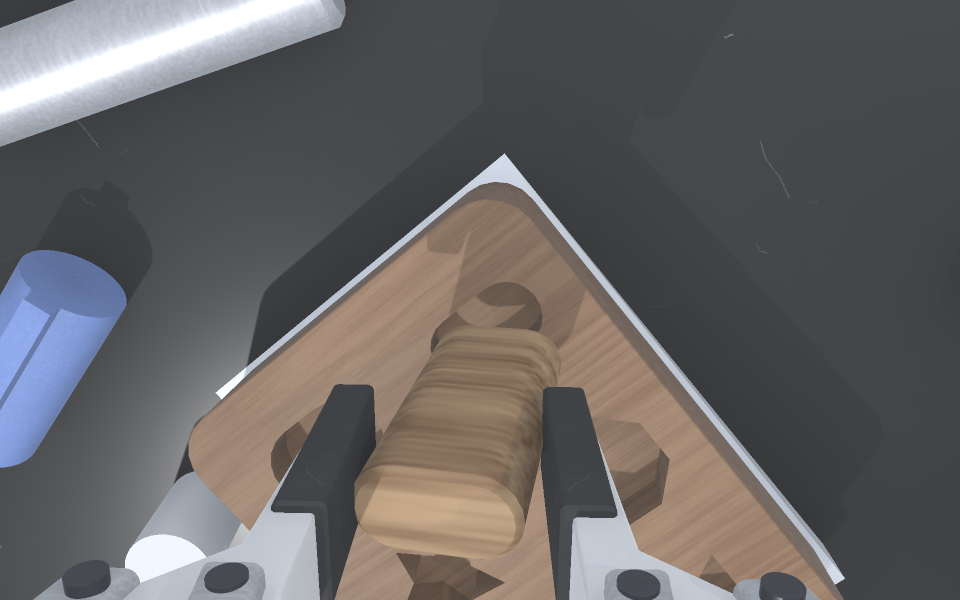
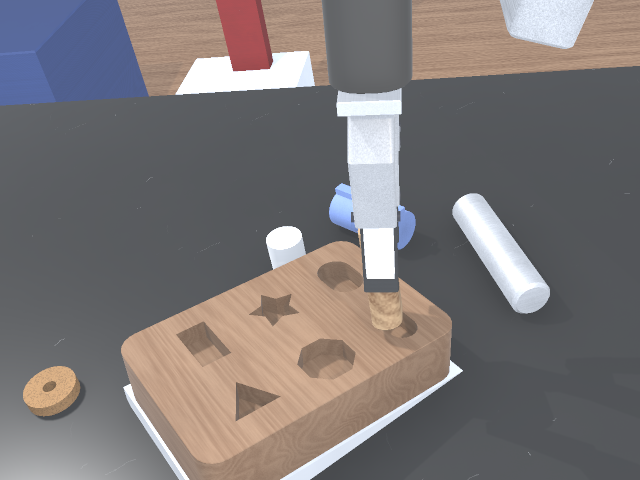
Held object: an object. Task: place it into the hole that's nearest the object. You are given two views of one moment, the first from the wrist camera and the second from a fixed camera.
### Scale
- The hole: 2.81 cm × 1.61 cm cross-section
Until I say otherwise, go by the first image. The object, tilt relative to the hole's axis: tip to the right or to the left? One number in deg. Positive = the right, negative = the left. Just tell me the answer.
+6
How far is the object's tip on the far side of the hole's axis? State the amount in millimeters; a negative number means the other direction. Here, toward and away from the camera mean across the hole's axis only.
+3.0
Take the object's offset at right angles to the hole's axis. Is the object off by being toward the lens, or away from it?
Away from the lens, 3.0 mm.
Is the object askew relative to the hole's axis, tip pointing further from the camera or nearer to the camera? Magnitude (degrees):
nearer, 8 degrees
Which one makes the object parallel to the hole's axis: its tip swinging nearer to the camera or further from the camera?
further
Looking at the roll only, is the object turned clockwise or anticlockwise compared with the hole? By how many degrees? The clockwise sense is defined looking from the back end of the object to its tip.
clockwise, 40 degrees
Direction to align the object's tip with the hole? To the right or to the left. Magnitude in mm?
left, 3.9 mm
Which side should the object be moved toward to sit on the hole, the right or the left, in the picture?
left
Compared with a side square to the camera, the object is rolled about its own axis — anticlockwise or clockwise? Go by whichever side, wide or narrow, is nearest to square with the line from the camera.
anticlockwise
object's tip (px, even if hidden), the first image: [498, 357]
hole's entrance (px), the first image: [485, 332]
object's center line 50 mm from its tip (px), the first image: [443, 494]
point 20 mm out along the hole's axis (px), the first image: [478, 362]
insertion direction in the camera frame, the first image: [0.08, -0.26, 0.96]
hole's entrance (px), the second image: [394, 321]
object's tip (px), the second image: [387, 316]
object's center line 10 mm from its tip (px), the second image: [385, 300]
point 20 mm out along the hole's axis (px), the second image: [394, 292]
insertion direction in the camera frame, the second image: [0.06, 0.81, 0.58]
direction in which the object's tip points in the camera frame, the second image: [0.16, 0.87, 0.47]
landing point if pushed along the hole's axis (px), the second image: [387, 325]
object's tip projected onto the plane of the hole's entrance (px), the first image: [500, 348]
